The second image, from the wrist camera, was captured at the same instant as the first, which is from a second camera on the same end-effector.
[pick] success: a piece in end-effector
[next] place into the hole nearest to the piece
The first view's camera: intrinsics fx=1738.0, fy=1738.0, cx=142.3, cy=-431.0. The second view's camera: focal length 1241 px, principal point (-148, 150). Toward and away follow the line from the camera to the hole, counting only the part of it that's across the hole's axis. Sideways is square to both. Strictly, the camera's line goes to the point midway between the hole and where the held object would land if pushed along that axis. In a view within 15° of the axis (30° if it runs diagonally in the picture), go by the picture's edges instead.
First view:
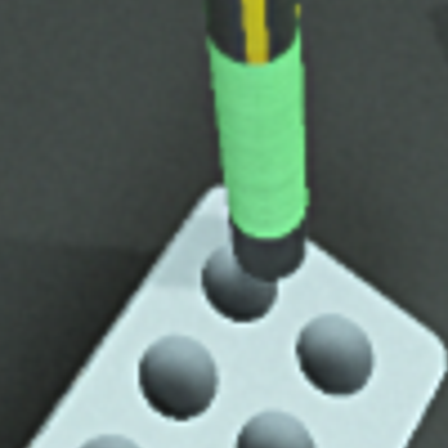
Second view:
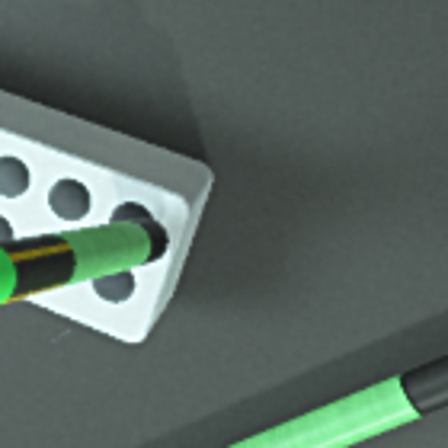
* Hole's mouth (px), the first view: (240, 282)
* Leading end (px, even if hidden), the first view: (270, 246)
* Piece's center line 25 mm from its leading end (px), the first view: (263, 164)
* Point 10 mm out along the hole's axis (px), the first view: (256, 254)
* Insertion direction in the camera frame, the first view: [-0.17, 0.66, 0.73]
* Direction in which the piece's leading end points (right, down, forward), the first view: [0.08, 0.68, 0.73]
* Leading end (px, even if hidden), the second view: (147, 240)
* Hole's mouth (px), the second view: (131, 223)
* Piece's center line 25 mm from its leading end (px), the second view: (111, 248)
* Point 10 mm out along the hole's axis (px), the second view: (120, 238)
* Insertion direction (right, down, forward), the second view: [0.45, -0.25, 0.86]
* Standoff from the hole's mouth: 3.6 mm
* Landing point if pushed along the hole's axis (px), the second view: (151, 235)
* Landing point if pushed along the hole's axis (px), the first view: (263, 257)

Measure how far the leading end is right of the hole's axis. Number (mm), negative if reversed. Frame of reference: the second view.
+4.5

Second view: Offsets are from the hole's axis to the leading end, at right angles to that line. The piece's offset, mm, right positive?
4.5 mm

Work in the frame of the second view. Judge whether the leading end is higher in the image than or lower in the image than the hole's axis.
Lower

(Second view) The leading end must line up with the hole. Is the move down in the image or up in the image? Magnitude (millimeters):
1.9 mm up

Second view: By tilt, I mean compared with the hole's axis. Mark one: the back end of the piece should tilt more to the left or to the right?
right

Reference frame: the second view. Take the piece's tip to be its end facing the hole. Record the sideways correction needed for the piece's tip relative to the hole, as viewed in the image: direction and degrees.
Left, 4°

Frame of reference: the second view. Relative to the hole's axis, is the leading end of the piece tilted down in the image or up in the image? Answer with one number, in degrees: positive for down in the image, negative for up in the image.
+14

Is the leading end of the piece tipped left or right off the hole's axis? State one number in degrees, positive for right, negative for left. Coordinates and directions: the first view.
+13

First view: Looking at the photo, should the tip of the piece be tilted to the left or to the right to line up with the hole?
To the left.
